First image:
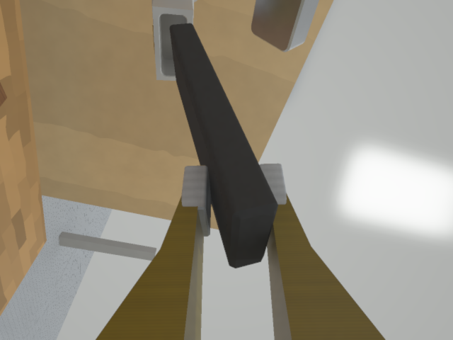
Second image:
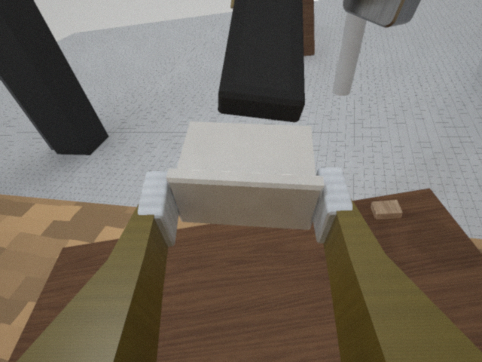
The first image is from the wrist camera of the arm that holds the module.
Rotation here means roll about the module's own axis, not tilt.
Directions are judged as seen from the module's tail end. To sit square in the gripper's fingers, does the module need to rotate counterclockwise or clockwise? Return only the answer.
counterclockwise
